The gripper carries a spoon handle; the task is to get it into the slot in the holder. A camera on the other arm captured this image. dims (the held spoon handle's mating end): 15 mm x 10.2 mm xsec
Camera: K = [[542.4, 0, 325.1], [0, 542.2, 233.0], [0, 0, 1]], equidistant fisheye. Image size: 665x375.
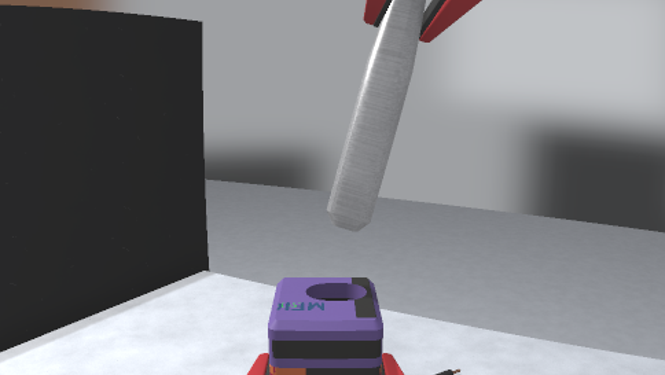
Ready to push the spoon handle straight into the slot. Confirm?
Not yet. Swing the spoon handle's back end 15 deg left and 3 deg to the near side, pivoting on its leading end. Twist it 15 deg counterclockwise, as seen from its back end. Move the spoon handle 2.8 mm left and 3.0 mm to the near side. Then guide it straight in.
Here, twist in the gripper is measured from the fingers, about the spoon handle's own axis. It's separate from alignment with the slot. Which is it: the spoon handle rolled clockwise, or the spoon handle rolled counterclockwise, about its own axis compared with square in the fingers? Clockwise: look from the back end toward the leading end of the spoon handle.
Clockwise
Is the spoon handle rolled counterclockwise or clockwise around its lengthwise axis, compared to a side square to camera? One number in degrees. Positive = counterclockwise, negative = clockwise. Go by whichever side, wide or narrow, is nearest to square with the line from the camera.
-9
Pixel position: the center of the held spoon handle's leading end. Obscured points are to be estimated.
x=345, y=227
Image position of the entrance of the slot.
x=336, y=291
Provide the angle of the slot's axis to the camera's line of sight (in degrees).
68 deg
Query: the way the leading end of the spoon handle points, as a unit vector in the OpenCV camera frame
[-0.26, 0.94, 0.22]
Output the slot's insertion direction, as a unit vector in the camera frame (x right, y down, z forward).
[0.00, 0.96, 0.28]
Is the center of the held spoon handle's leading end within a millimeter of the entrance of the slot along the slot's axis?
No
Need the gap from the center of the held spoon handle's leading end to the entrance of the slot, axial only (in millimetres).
21.5 mm
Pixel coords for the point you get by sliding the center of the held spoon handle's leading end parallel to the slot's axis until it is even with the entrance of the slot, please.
x=344, y=288
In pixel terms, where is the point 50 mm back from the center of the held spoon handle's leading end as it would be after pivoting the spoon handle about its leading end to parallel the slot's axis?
x=346, y=72
